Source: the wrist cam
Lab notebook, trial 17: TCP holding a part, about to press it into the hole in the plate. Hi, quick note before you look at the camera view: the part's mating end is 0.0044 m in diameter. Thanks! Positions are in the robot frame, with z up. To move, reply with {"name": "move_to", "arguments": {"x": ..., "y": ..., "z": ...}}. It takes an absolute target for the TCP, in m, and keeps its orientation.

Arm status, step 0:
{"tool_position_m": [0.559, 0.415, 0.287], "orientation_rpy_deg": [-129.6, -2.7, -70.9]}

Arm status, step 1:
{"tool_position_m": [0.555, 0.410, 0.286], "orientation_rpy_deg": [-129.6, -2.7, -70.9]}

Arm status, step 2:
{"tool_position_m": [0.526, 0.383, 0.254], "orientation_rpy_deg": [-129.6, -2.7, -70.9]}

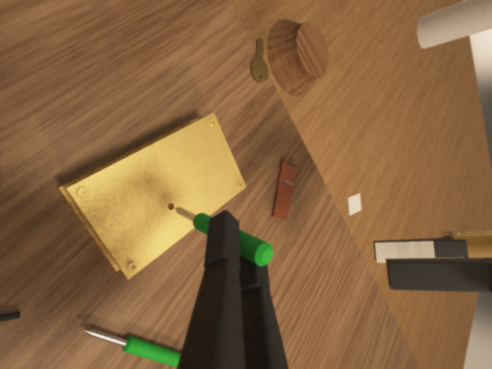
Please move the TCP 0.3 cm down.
{"name": "move_to", "arguments": {"x": 0.526, "y": 0.383, "z": 0.251}}
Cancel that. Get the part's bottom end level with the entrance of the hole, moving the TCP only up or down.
{"name": "move_to", "arguments": {"x": 0.526, "y": 0.383, "z": 0.241}}
